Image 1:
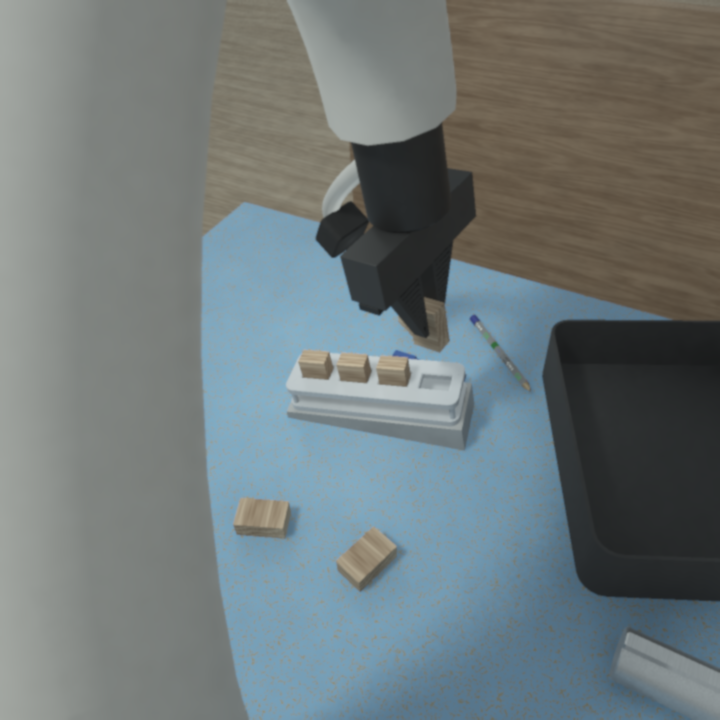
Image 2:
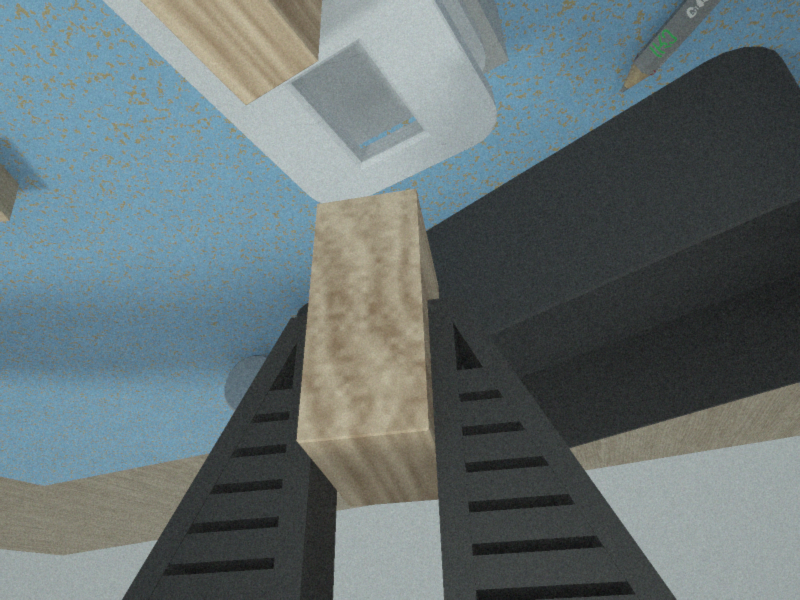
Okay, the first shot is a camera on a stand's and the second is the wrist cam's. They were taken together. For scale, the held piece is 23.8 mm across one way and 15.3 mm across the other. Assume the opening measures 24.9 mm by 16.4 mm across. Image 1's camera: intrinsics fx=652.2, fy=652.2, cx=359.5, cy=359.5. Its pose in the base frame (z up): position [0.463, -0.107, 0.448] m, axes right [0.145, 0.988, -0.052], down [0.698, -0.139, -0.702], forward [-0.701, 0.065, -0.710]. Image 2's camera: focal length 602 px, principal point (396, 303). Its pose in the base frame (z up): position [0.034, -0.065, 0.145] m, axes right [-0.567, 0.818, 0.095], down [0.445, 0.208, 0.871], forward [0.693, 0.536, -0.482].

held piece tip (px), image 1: (432, 342)
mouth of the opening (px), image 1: (435, 381)
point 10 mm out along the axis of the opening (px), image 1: (434, 373)
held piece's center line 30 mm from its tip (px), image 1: (427, 313)
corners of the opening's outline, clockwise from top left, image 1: (422, 373), (452, 375), (448, 390), (418, 387)
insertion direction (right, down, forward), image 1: [0.16, 0.72, 0.68]
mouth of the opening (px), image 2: (360, 111)
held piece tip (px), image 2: (382, 246)
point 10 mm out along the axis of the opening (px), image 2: (360, 143)
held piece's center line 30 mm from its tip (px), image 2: (383, 411)
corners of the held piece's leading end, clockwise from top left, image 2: (317, 203), (416, 187), (438, 284), (355, 295)
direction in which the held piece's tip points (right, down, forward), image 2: [-0.02, -0.81, 0.59]
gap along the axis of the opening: 39.0 mm
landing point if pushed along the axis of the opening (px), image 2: (378, 98)
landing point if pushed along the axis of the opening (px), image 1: (436, 377)
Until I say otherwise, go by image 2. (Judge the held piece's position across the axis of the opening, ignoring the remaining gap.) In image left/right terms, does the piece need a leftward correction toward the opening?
Yes
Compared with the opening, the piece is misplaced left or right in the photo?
Right
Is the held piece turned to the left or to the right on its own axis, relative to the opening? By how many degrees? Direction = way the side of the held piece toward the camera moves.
right, 20.7 deg
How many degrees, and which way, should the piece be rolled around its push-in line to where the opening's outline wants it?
20.7° counterclockwise.
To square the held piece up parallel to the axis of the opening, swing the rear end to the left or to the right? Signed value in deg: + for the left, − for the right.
-1.1
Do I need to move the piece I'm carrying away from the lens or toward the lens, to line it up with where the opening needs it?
I need to move it away from the lens.
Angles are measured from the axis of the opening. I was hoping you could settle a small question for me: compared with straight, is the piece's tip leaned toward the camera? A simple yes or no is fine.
No
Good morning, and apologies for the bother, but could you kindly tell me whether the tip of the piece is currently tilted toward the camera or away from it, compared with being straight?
Away
